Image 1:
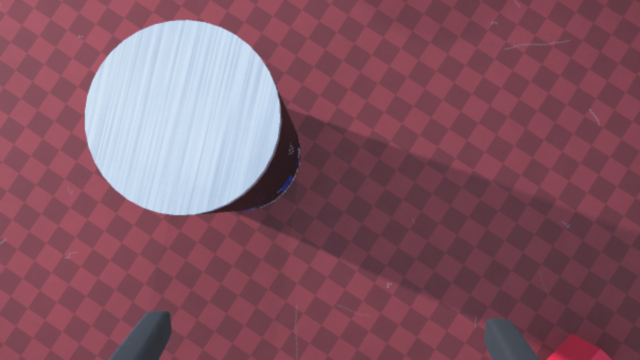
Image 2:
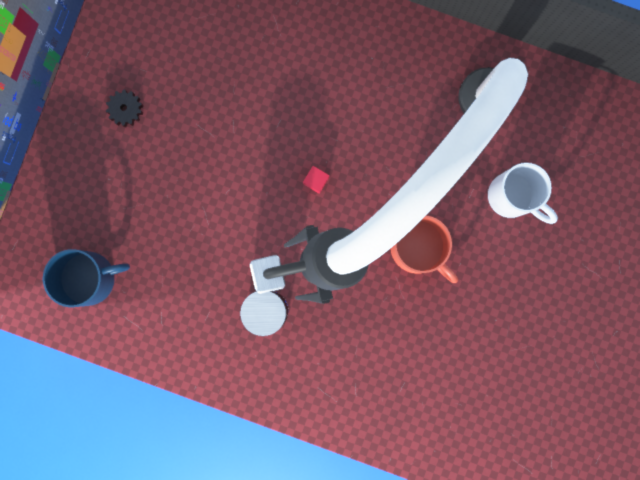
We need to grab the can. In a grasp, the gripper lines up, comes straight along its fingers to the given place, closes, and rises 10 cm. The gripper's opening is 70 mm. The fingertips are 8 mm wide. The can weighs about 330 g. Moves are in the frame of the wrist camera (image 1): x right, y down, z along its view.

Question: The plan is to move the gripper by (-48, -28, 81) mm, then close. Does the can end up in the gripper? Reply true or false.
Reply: false

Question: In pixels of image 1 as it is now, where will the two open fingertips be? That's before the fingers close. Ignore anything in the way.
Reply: (107, 190) and (289, 193)

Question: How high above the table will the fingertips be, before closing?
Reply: 97 mm
